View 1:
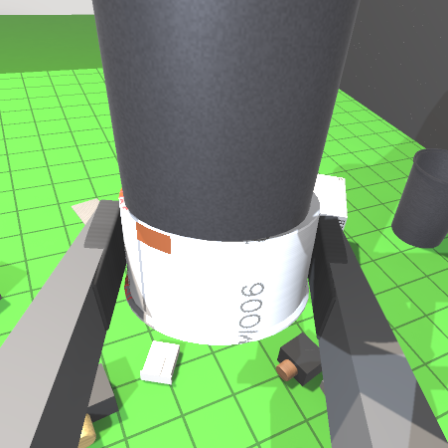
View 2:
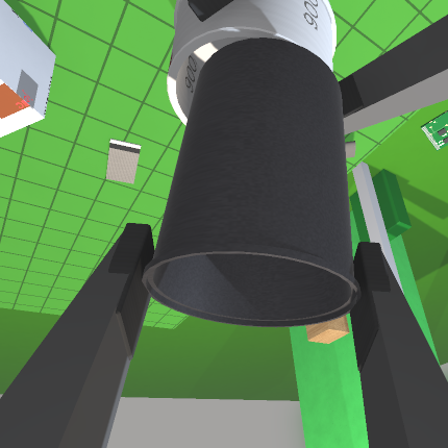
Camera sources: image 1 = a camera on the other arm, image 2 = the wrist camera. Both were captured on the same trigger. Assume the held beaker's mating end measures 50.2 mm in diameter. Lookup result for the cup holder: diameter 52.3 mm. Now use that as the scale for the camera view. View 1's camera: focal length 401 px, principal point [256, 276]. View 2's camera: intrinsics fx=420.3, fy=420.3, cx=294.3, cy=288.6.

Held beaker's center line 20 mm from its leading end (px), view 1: [222, 121]
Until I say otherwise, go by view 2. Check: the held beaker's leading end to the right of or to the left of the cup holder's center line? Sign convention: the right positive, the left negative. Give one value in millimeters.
6.5
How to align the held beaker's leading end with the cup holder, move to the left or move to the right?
Left
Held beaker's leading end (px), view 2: [269, 103]
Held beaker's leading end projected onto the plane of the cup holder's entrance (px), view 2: [269, 98]
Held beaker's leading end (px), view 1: [218, 196]
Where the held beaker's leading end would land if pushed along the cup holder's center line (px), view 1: [218, 203]
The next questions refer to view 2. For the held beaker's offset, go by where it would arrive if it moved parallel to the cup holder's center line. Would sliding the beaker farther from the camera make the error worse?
No
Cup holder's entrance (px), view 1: [222, 193]
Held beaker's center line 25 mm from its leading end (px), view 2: [264, 162]
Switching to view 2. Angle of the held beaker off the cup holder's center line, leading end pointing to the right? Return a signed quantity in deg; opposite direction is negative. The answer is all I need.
1
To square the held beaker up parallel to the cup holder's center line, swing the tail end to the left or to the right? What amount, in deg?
1° right
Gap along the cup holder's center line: 1.9 mm
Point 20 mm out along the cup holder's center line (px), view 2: [247, 149]
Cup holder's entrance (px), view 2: [251, 103]
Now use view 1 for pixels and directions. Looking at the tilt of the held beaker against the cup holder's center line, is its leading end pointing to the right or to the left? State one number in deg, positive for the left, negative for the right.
0
